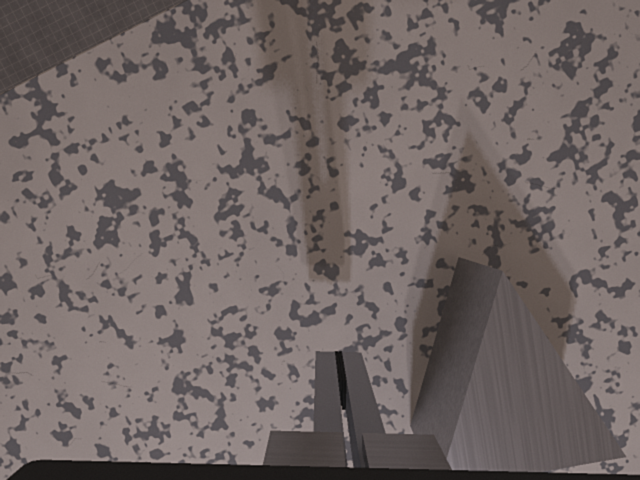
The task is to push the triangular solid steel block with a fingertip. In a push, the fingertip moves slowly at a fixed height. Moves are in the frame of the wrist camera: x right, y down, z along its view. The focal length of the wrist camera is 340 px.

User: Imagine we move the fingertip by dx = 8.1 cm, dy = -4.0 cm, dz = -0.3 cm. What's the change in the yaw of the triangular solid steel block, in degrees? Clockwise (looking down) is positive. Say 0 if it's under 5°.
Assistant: 28

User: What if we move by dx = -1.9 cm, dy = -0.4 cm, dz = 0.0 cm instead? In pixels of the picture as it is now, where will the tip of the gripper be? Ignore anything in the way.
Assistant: [295, 353]

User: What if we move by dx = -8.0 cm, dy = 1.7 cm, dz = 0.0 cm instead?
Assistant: [157, 401]
